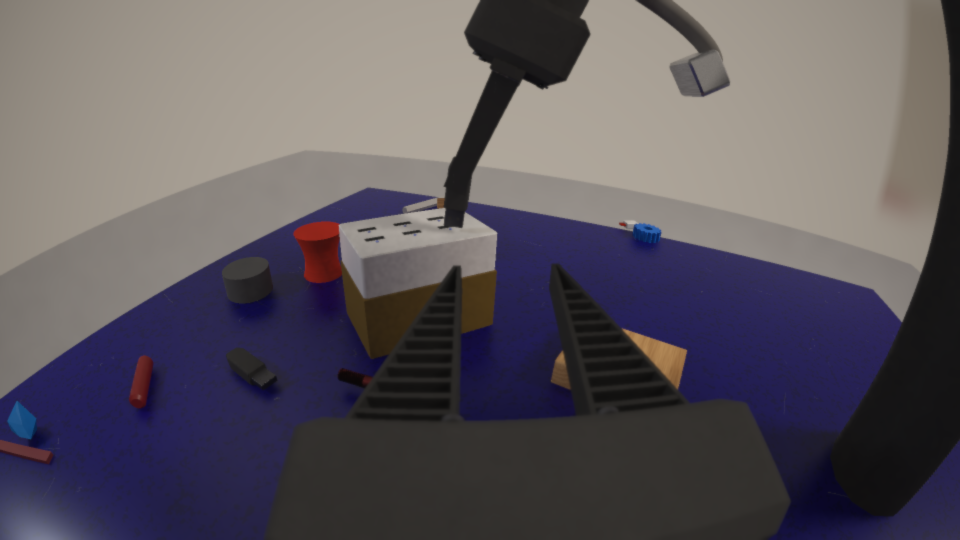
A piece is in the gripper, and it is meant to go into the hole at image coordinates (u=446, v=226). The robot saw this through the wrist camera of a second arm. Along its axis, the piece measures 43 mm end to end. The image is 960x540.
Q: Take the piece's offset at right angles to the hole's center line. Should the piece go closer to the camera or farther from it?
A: Farther

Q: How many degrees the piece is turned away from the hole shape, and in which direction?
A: 36° clockwise

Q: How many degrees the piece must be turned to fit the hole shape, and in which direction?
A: 36° counterclockwise

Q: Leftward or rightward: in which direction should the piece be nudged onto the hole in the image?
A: Leftward

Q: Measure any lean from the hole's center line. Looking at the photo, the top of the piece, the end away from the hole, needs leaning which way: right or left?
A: left

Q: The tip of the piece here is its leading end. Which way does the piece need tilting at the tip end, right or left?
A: Right
